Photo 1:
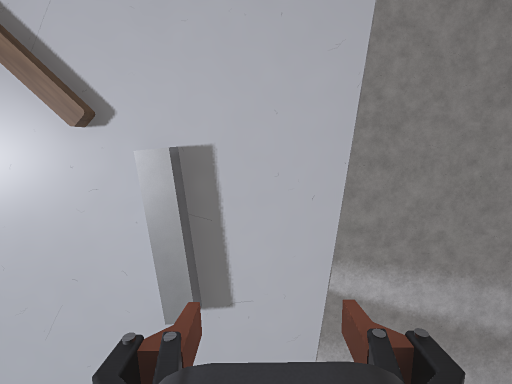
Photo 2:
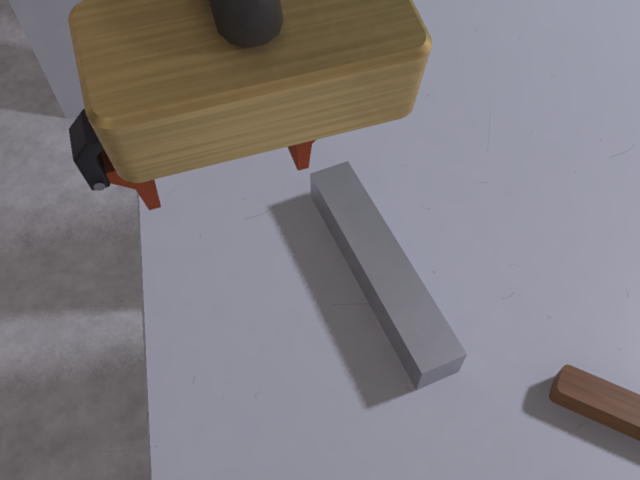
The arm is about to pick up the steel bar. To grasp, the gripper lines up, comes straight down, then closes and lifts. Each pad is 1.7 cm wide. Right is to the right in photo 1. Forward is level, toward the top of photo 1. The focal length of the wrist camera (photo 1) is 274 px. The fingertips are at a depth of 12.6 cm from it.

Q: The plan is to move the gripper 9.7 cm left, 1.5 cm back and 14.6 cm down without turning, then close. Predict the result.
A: It's held firmly, and lifts cleanly.

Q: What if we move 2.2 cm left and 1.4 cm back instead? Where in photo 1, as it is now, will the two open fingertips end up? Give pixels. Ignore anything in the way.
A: (155, 344) and (293, 342)

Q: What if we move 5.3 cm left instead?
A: (88, 317) and (227, 315)

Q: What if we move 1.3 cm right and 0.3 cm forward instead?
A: (229, 312) and (370, 310)

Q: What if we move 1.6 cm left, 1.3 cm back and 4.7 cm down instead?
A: (191, 290) and (293, 288)

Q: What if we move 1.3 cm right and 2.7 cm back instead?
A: (230, 368) and (366, 366)

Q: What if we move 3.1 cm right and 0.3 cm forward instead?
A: (267, 313) and (409, 311)

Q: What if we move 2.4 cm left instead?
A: (149, 318) and (289, 316)
